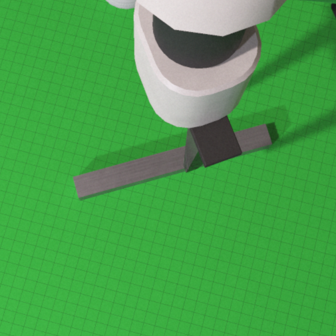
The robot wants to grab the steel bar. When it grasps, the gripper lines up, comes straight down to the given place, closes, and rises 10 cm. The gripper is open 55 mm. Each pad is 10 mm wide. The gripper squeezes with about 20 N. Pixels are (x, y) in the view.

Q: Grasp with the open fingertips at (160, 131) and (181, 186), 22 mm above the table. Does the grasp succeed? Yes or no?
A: No
